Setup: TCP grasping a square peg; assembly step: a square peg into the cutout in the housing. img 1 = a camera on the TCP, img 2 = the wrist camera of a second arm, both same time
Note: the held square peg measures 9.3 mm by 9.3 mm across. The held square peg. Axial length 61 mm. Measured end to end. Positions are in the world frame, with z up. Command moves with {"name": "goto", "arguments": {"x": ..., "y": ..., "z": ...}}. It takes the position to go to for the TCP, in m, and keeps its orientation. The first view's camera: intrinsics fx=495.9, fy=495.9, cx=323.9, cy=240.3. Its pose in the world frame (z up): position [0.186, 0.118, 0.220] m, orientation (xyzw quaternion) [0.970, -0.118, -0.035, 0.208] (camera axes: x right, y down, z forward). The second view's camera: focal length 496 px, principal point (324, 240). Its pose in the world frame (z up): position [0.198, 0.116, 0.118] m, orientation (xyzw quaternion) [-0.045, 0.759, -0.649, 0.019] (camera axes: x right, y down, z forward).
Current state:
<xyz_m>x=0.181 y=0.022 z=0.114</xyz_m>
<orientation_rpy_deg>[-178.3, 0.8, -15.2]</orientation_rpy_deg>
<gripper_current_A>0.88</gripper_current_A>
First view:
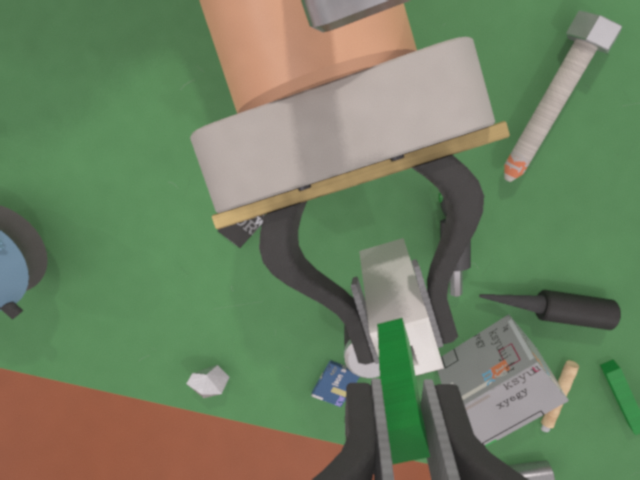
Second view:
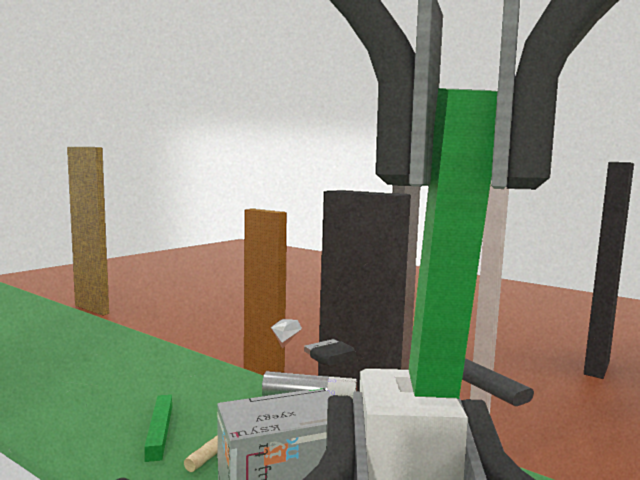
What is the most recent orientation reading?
[-178.3, 0.8, -15.2]
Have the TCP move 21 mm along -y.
{"name": "goto", "arguments": {"x": 0.181, "y": 0.001, "z": 0.114}}
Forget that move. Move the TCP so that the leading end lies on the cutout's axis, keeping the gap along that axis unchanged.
{"name": "goto", "arguments": {"x": 0.182, "y": 0.002, "z": 0.113}}
